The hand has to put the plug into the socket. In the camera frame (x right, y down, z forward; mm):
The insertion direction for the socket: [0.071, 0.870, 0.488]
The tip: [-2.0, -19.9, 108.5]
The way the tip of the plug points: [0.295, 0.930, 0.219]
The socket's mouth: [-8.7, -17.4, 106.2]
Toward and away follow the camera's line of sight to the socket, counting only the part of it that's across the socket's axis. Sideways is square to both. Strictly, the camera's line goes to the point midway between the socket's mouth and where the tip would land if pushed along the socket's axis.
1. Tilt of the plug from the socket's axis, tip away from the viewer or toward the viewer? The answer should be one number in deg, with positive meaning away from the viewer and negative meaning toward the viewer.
-16.7
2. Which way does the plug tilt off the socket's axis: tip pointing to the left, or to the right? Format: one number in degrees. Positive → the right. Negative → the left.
12.0
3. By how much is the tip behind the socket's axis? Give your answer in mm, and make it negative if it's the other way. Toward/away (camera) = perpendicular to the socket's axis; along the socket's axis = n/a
2.7
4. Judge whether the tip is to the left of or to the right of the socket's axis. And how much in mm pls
right, 7.0 mm
